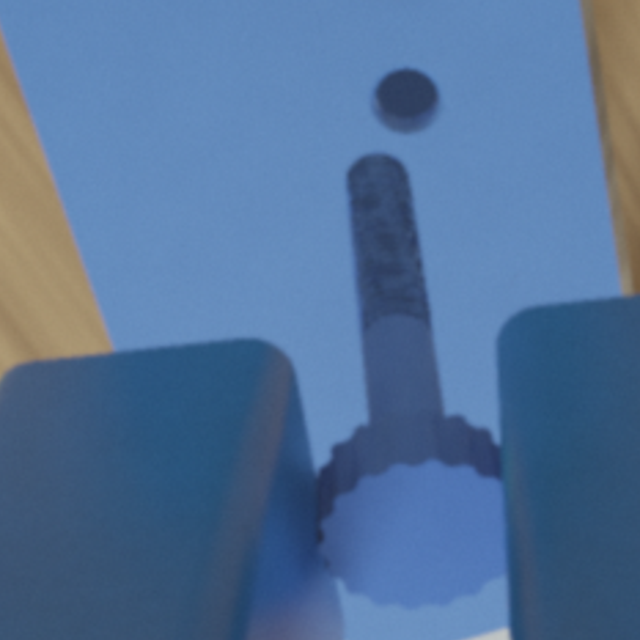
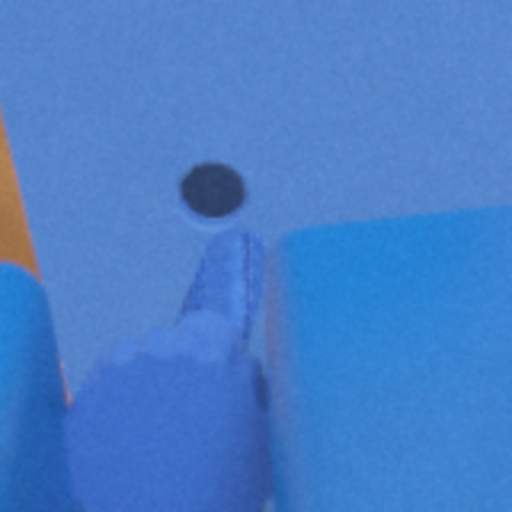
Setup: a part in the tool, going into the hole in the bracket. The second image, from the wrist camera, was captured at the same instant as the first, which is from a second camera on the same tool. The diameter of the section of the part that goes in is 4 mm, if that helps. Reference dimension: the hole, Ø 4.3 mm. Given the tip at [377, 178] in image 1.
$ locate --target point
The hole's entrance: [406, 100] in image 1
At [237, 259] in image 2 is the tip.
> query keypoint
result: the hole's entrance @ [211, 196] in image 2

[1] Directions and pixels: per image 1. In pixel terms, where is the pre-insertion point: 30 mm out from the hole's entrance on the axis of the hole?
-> [420, 339]

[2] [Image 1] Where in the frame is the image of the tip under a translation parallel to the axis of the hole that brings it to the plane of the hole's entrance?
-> [375, 102]

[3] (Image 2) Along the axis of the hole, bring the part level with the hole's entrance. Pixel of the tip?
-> [243, 194]

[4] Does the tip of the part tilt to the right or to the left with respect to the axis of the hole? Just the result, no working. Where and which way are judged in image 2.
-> right

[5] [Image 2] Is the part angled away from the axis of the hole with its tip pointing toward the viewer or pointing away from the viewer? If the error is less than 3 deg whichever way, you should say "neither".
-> away

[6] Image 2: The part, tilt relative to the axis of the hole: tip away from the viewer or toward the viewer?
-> away

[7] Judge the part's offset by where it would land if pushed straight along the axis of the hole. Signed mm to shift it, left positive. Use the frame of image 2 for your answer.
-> 2.0 mm

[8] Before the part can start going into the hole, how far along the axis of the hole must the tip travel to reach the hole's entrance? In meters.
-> 0.0112 m

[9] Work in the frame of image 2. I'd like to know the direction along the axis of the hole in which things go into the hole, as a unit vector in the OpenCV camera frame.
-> [0.01, -0.41, 0.91]

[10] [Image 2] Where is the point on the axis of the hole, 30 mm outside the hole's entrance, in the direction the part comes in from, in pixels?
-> [181, 403]

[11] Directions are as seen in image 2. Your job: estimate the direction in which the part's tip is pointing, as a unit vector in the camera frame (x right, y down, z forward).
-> [0.06, -0.31, 0.95]

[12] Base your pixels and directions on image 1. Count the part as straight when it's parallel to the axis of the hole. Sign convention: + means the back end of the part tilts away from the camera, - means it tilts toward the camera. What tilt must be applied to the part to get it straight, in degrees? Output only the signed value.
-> -6
